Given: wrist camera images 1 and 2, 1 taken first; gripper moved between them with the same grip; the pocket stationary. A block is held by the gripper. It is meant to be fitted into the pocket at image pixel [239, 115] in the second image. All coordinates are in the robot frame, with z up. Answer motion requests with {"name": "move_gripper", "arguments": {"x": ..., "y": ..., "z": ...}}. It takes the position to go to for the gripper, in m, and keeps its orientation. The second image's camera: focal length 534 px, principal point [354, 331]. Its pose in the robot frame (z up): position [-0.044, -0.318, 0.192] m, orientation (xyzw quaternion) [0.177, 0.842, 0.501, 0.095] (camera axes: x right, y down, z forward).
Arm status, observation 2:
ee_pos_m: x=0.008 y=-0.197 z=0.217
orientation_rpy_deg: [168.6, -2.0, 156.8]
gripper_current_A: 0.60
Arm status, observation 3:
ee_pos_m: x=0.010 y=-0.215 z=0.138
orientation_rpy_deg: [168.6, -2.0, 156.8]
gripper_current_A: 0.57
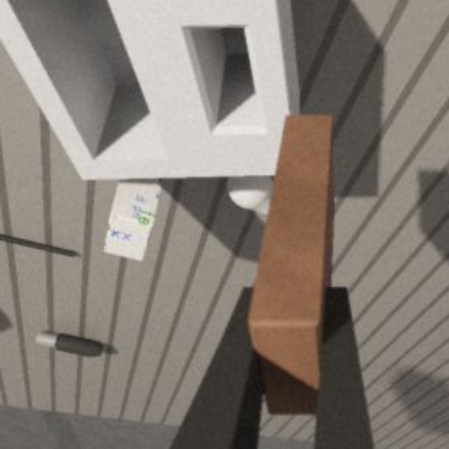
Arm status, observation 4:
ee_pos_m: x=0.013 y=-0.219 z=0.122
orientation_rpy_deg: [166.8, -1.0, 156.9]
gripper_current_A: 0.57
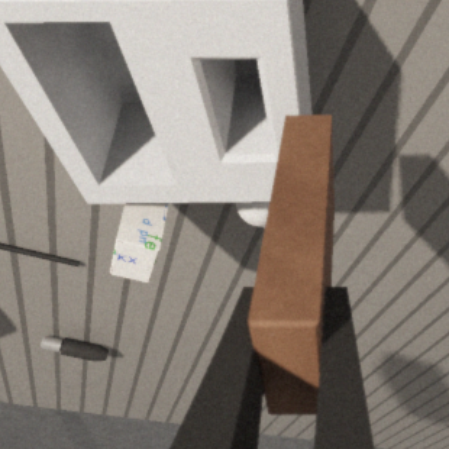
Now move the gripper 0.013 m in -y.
{"name": "move_gripper", "arguments": {"x": 0.013, "y": -0.232, "z": 0.122}}

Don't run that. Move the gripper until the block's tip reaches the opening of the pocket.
{"name": "move_gripper", "arguments": {"x": 0.029, "y": -0.239, "z": 0.113}}

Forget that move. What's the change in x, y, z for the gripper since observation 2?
x=0.005 y=-0.022 z=-0.095
